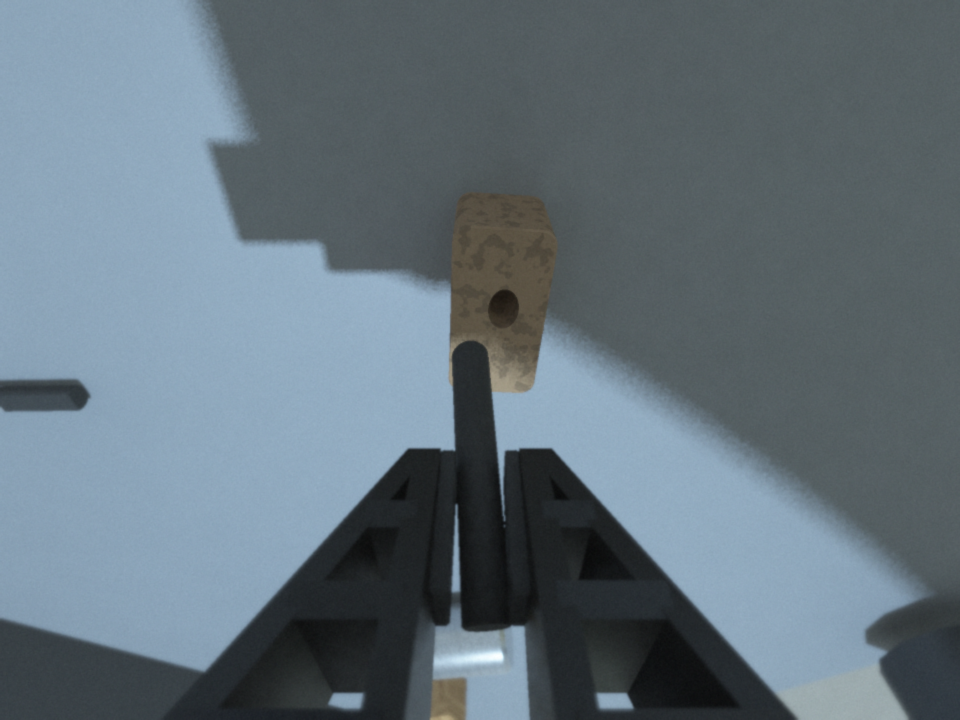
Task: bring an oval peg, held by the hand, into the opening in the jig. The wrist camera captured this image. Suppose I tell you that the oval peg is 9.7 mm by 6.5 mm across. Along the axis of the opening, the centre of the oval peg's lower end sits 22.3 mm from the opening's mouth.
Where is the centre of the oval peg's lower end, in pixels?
(470, 356)
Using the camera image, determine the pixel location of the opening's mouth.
(503, 309)
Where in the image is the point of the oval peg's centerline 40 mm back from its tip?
(487, 617)
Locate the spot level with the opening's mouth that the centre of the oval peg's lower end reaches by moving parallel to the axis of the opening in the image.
(471, 294)
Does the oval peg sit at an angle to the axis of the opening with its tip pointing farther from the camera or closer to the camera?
closer
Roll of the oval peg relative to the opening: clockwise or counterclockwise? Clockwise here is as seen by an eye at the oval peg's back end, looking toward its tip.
counterclockwise
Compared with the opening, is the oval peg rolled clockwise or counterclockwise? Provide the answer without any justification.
counterclockwise
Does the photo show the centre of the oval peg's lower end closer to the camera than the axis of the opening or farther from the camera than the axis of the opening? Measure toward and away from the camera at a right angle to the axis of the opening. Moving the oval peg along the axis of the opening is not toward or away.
closer
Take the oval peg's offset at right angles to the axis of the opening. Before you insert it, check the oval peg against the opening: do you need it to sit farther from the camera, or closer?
Farther
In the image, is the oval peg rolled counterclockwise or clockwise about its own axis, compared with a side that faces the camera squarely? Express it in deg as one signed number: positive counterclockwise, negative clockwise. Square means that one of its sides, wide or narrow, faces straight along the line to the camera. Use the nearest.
-1.7
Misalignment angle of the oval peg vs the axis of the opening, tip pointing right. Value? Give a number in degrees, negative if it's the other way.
-3.1
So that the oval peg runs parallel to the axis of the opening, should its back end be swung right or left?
left
